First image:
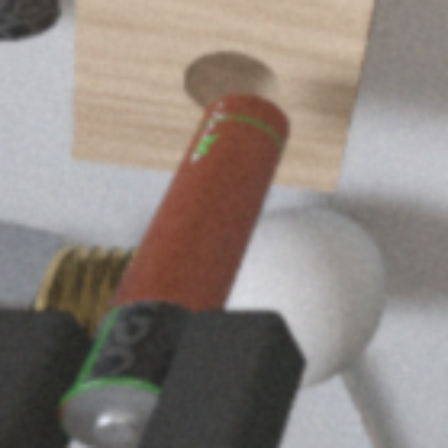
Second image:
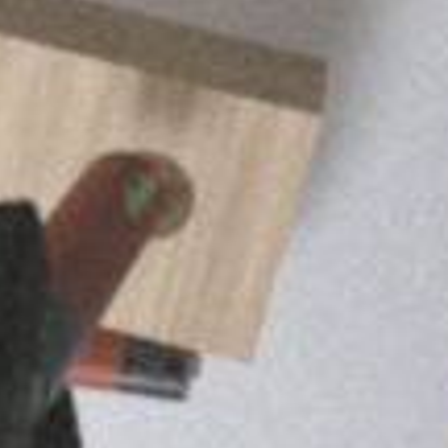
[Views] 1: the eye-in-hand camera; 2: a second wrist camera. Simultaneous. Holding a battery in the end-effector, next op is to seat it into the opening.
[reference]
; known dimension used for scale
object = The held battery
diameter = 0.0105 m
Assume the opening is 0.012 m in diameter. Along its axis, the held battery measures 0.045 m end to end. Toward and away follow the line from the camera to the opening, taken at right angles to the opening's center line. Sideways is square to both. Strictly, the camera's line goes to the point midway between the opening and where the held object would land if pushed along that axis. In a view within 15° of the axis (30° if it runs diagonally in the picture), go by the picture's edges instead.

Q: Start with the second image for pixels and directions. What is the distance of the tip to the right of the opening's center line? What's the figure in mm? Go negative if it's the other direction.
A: -2.5
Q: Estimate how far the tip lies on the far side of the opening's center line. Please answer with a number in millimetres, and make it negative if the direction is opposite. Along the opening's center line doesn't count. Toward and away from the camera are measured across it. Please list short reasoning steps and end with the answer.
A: The second image: tip at (124, 191), opening at (146, 196)
The first image: tip at (247, 124), opening at (232, 85)
Let g be the gap along the axis, d the offset away from the second image's camera, and s the offset to the right in the second image
s ≈ -2.5 mm
In the second image it looks 0.5 mm out along the axis: 0.41 g + 0.91 d + 0.02 s = 0.5
In the first image it looks 4.2 mm out along the axis: 0.68 g + 0.73 s = 4.2
Solving: g = 8.9 mm, d = -3.4 mm
So: -3.4
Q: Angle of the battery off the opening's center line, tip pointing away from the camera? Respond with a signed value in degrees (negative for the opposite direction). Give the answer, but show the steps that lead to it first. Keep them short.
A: If it were straight, the battery would be seen about 24° from end-on
It's seen about 27° from end-on
Its tail end leans 27 - 24 = 3° further from the camera, so its tip points nearer to the camera
So: -3
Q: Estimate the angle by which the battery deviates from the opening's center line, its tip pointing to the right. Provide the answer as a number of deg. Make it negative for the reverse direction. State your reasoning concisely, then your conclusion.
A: Tip at (124, 191)
20 mm back along its center line: (73, 266)
If it were straight, that would be at (90, 265)
The difference has a component of 15.3 px to the left
At about 9.92 px/mm, that's 15.3 / 9.92 = 1.5 mm
Its tail end leans asin(1.5 / 20) = 4° that way, so its tip points to the right
So: 4
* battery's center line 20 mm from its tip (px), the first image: (199, 235)
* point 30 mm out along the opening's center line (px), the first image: (163, 262)
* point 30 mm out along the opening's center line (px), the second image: (98, 307)
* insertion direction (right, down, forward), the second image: [0.14, -0.31, 0.94]
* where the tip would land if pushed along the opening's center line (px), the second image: (137, 164)
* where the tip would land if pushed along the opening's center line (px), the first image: (263, 80)
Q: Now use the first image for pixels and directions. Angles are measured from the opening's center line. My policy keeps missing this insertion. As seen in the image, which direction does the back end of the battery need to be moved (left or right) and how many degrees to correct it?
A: Right, 2 degrees
